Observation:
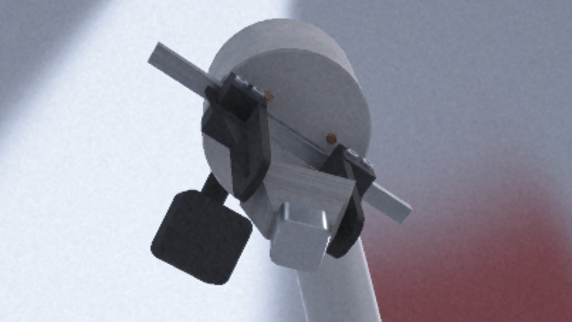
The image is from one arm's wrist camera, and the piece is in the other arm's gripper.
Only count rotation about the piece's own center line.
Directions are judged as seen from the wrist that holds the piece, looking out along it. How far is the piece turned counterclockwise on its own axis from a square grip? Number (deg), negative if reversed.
-19

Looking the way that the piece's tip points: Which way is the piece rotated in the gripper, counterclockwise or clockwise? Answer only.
clockwise

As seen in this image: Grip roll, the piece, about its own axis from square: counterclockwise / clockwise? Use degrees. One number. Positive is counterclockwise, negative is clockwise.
19

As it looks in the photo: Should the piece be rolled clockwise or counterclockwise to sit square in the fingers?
clockwise
